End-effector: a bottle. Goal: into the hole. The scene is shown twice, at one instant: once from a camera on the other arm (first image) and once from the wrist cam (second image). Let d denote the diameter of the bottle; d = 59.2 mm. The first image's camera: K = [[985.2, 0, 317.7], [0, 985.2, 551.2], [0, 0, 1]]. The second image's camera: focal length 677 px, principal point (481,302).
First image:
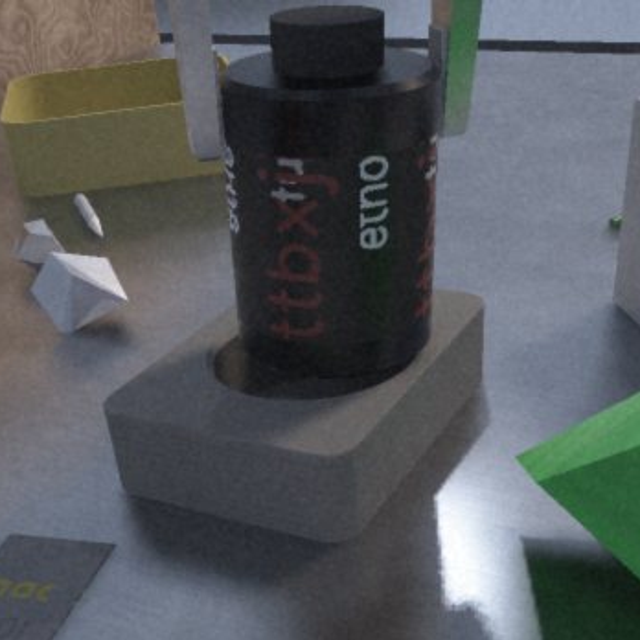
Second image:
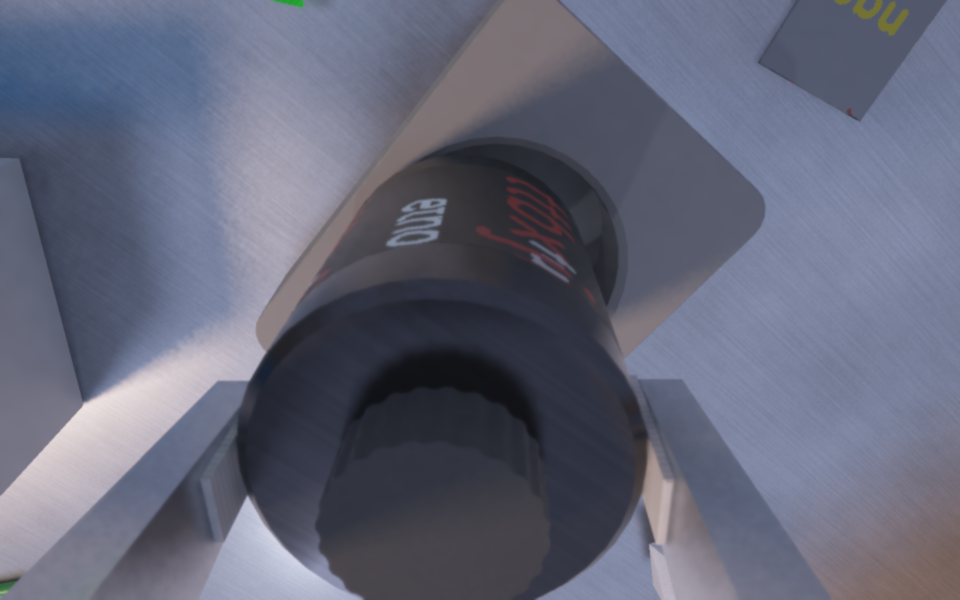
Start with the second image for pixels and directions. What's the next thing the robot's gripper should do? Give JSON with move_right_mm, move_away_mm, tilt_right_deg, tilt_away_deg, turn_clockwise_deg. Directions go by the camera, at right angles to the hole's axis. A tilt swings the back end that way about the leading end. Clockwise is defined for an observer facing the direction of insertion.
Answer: {"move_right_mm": 7.6, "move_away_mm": 0.9, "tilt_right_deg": 2, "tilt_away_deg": 1, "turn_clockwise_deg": 0}
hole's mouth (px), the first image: (311,349)
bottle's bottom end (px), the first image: (335,337)
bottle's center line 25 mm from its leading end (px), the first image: (333,259)
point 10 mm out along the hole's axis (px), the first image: (309,319)
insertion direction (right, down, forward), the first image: [0.08, 0.80, 0.60]
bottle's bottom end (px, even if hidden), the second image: (464,273)
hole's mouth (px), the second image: (495,270)
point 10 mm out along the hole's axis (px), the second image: (496,286)
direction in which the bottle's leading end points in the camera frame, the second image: [0.02, -0.41, 0.91]
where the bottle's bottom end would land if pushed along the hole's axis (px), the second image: (464,268)
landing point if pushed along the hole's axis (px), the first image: (335,346)
